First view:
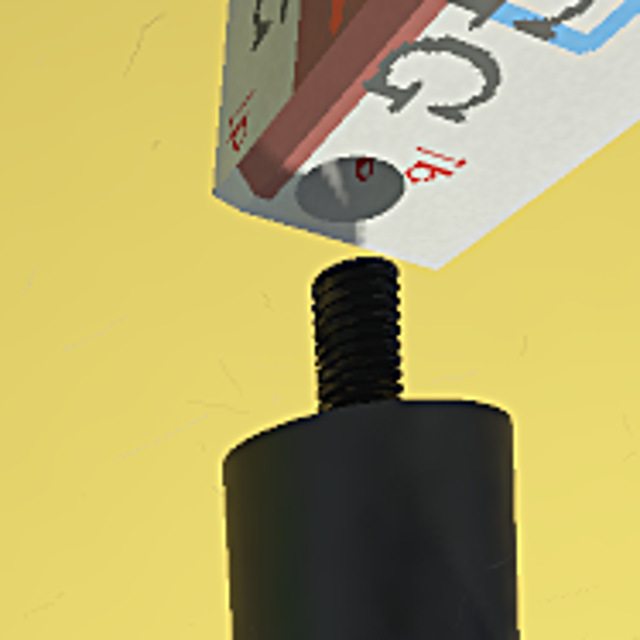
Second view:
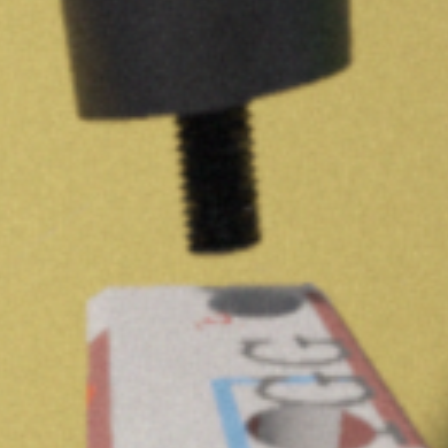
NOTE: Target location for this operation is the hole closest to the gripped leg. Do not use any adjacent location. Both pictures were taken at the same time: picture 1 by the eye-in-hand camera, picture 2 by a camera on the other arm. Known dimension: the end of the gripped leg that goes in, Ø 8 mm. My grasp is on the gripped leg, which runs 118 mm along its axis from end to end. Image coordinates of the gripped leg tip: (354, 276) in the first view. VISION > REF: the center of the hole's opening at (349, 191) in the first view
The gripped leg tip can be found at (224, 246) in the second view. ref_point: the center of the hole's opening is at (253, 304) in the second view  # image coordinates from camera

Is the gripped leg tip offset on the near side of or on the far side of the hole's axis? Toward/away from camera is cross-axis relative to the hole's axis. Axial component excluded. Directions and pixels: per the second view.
Far side
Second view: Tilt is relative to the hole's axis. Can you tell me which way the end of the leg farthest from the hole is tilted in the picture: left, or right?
Left
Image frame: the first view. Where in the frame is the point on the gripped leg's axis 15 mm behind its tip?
(361, 442)
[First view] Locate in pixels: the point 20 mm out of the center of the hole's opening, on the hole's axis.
(329, 419)
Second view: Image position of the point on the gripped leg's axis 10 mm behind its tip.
(215, 147)
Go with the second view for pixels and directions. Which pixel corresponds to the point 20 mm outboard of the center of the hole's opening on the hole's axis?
(269, 98)
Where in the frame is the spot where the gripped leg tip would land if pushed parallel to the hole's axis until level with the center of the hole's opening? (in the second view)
(221, 296)
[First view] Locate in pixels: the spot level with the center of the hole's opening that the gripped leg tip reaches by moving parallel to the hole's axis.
(359, 216)
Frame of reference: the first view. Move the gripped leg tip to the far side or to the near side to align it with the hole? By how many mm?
Near side, 3.9 mm
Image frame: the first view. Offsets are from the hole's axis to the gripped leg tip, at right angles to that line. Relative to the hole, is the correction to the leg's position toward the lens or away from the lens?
Toward the lens
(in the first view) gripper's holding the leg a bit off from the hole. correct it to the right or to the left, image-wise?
to the left
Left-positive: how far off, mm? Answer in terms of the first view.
-1.1 mm
